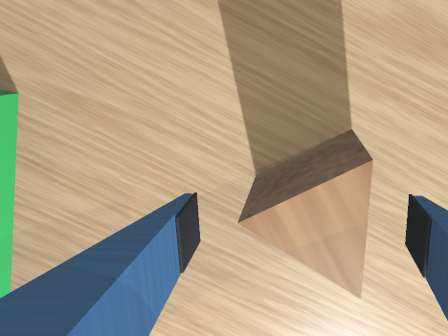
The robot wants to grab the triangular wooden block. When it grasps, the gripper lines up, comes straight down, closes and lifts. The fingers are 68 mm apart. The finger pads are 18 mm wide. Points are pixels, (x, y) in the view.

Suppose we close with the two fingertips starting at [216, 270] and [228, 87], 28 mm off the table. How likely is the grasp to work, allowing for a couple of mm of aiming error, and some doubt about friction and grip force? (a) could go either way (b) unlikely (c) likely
a
